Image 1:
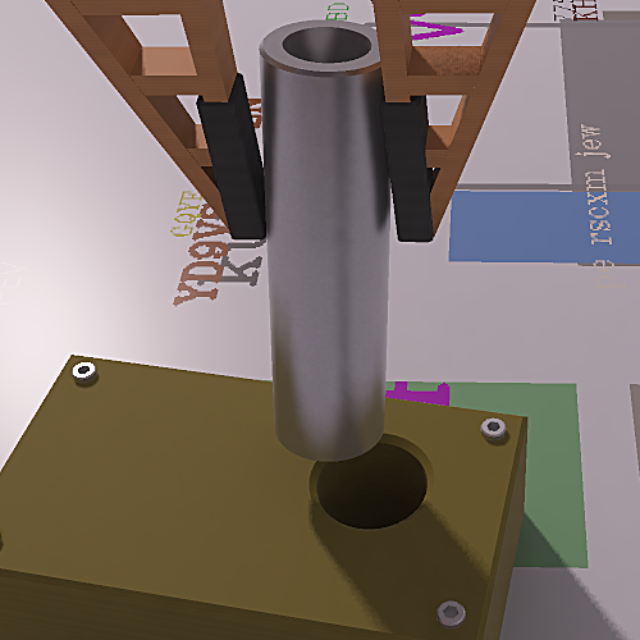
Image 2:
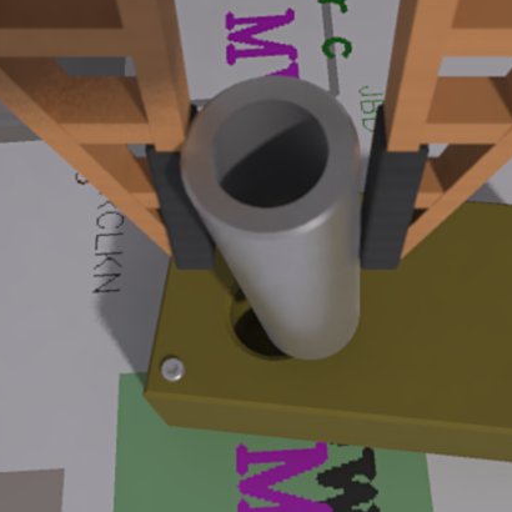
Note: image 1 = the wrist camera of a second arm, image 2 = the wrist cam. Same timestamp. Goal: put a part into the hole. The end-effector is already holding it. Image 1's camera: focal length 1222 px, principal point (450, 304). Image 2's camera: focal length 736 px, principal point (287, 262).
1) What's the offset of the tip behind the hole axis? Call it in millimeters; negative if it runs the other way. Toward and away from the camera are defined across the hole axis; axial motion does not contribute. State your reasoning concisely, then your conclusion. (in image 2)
Image 2: tip at (310, 311), hole at (275, 310)
Image 1: tip at (329, 424), hole at (371, 479)
Let g be the gap along the axis, d the offset away from image 2's camera, and s the offset to the right in image 2
s ≈ 6.9 mm
In image 2 it looks -1.2 mm out along the axis: 0.36 g + 0.93 d - 0.06 s = -1.2
In image 1 it looks 10.0 mm out along the axis: 0.64 g - 0.76 d + 0.09 s = 10.0
Solving: g = 9.4 mm, d = -4.5 mm
Answer: -4.5

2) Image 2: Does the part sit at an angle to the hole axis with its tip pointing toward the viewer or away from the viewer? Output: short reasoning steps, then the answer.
If it were straight, the part would be seen about 21° from end-on
It's seen about 14° from end-on
Its top leans 21 - 14 = 7° toward the viewer, so its tip points away from the viewer
Answer: away

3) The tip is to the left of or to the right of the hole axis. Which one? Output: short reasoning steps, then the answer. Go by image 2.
Tip at (310, 311), hole at (275, 310)
Gap along the axis ≈ 9.3 mm
Pushed straight in, it lands at (311, 327)
Its miss has a component of 33.6 px to the right
Scale that way ≈ 4.89 px/mm
Offset = 33.6 / 4.89 = 6.9 mm
Answer: right

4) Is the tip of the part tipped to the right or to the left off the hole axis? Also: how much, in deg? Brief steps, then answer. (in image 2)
Tip at (310, 311)
50 mm back along its center line: (286, 218)
If it were straight, that would be at (307, 173)
The difference has a component of 25.0 px to the left
At about 7.78 px/mm, that's 25.0 / 7.78 = 3.2 mm
Its top leans asin(3.2 / 50) = 4° that way, so its tip points to the right
Answer: 4° right
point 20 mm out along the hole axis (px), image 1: (364, 400)
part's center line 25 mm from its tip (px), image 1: (329, 304)
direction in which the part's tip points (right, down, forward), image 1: [-0.05, 0.81, 0.58]
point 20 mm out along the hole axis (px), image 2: (269, 270)
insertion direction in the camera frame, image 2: [0.04, 0.42, 0.91]
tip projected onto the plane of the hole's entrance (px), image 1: (334, 460)
